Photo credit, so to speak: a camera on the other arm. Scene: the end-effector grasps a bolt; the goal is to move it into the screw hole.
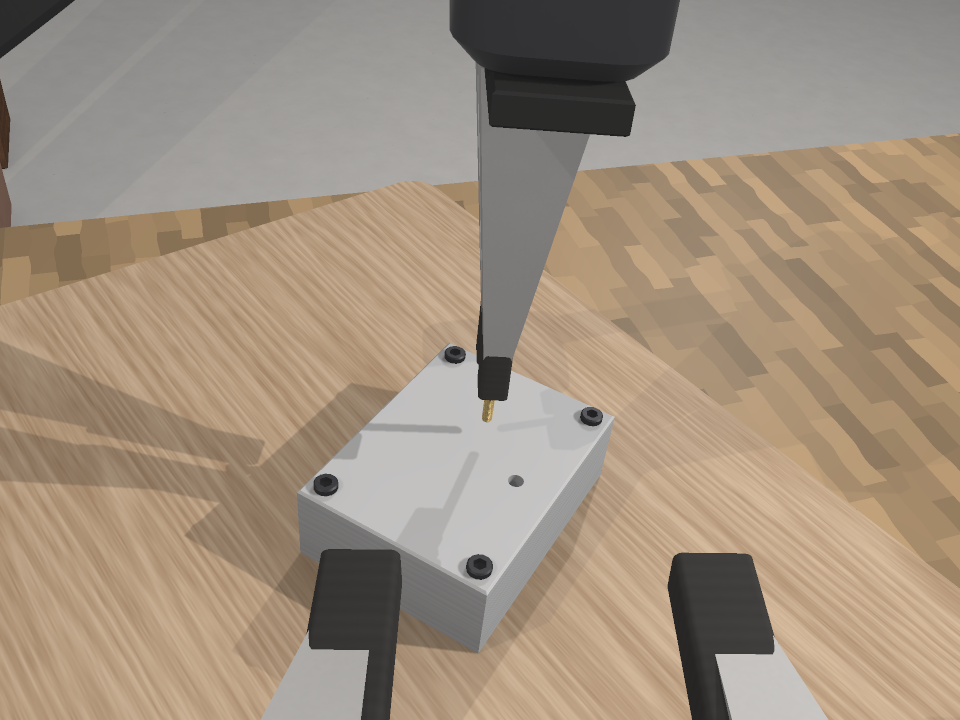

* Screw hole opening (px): [515, 480]
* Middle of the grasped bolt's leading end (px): [486, 418]
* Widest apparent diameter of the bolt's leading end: 10 px
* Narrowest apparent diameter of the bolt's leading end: 9 px
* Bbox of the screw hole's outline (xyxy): [507, 474, 523, 487]
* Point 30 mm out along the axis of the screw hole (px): [528, 402]
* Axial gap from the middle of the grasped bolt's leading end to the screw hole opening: 6 mm
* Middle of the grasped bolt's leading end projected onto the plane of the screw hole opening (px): [484, 434]
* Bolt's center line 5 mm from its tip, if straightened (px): [488, 405]
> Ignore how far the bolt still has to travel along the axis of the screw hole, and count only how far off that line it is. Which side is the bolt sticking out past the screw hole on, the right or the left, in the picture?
left
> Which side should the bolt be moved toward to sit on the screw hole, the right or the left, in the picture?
right
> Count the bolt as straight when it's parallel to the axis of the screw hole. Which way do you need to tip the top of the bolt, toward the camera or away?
away
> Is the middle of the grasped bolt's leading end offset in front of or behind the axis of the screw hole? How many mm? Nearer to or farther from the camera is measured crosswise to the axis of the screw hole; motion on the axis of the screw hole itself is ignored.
16 mm behind
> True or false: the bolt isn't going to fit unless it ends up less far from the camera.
True
